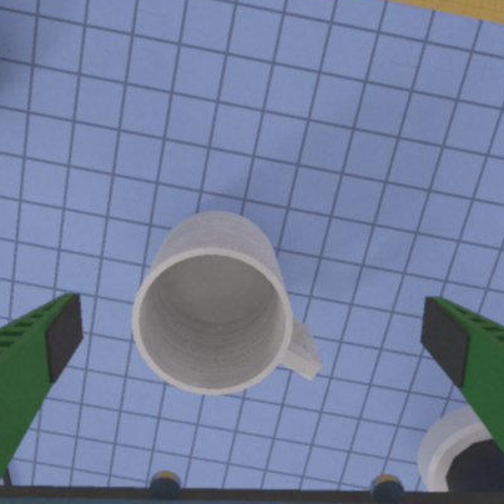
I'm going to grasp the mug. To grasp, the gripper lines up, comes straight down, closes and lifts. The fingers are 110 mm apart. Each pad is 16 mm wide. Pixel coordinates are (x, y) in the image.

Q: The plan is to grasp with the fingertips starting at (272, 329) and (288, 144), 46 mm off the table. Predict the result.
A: A finger hits the mug on the way in.
